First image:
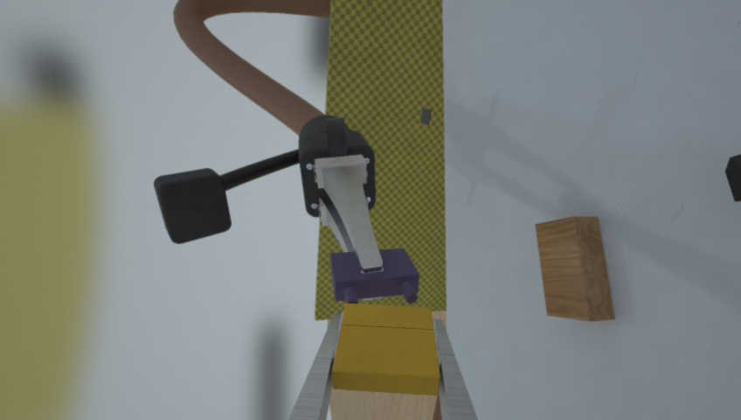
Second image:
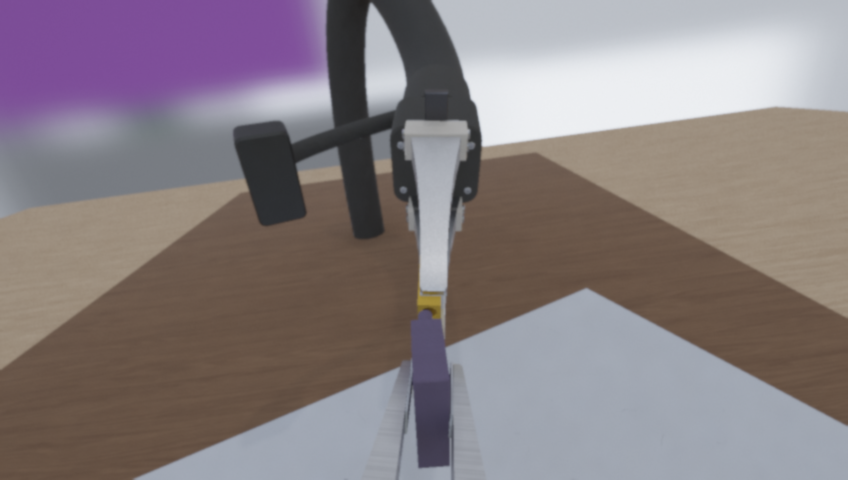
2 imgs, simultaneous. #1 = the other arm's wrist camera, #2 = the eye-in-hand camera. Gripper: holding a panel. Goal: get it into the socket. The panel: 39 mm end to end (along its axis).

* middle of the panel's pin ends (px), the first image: [383, 302]
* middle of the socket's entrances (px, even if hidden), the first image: [387, 313]
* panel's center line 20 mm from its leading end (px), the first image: [374, 277]
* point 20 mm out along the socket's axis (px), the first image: [388, 283]
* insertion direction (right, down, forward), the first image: [-0.07, 0.43, -0.90]
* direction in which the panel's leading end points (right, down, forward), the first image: [0.18, 0.35, -0.92]
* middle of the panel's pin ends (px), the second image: [425, 341]
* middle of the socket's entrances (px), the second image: [429, 332]
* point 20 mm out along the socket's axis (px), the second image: [428, 377]
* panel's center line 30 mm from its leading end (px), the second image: [431, 403]
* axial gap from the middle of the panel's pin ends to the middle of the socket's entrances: 6 mm
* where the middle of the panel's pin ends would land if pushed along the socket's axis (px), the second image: [426, 329]
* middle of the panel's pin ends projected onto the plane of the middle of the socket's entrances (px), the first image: [382, 311]
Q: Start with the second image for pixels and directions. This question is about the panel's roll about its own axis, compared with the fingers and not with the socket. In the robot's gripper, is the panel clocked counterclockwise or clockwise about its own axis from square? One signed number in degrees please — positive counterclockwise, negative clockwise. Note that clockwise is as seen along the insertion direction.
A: 4
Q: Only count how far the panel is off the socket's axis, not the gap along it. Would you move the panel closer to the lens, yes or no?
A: No
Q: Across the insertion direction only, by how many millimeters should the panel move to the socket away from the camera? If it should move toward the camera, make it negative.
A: +2 mm
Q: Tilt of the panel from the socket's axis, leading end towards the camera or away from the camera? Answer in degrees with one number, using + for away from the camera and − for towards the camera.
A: 15
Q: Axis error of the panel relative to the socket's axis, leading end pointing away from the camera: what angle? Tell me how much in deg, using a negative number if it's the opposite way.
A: 15
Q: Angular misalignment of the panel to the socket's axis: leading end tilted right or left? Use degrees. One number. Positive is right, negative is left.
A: -5
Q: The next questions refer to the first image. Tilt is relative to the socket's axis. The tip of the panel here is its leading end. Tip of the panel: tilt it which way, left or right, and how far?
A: 14° to the left
